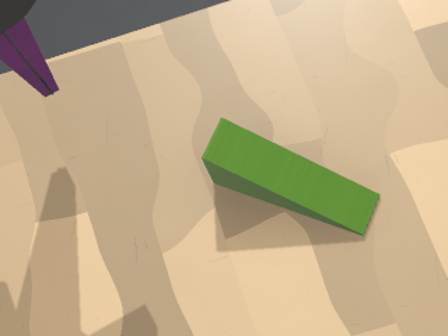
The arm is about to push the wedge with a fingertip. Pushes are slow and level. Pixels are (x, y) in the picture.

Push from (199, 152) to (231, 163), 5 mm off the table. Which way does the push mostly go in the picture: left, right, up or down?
right

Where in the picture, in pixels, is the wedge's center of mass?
(272, 173)

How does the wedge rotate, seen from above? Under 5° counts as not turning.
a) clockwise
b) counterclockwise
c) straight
c
